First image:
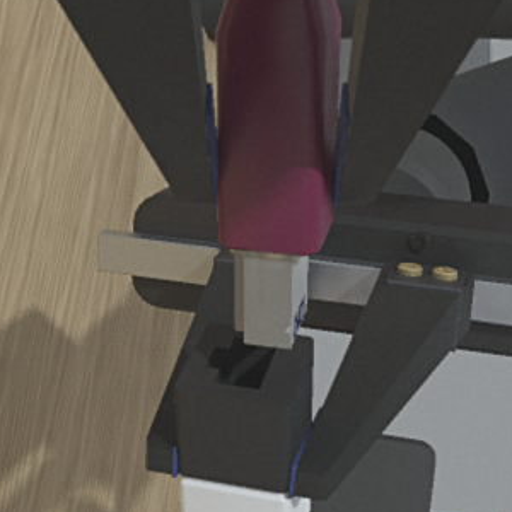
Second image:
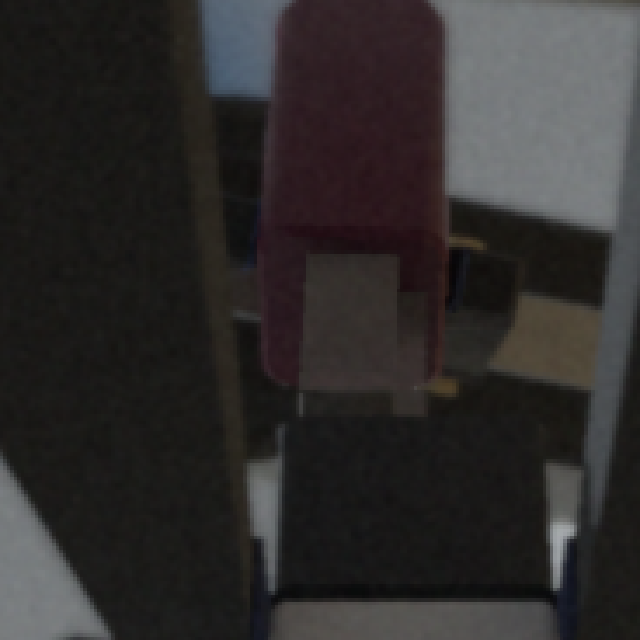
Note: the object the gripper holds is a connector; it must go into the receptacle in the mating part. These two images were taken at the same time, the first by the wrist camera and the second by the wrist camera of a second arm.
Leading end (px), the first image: [276, 327]
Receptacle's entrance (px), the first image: [246, 362]
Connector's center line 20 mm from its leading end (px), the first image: [278, 198]
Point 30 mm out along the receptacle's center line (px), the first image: [244, 179]
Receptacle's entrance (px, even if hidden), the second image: [411, 520]
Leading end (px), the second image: [347, 455]
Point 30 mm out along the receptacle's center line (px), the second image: [409, 265]
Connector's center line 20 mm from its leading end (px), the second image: [353, 271]
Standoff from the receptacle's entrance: 6.9 mm
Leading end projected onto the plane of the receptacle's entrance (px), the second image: [345, 520]
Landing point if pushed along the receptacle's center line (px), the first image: [276, 366]

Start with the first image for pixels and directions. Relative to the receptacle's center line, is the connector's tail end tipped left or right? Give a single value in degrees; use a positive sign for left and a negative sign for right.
-0.5

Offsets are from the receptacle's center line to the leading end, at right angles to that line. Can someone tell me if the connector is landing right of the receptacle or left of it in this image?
It's landing right of it.

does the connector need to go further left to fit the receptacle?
yes

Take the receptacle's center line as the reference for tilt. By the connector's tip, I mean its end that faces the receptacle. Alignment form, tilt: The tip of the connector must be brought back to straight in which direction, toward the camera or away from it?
The tip must be brought back 4.8° away from the camera.

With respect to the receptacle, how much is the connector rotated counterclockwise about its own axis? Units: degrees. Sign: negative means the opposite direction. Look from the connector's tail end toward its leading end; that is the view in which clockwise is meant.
1.1

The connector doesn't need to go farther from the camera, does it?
Yes, it does.

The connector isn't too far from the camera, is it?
No, it isn't.

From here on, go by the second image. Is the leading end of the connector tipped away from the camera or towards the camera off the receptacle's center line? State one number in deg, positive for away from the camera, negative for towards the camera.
4.7
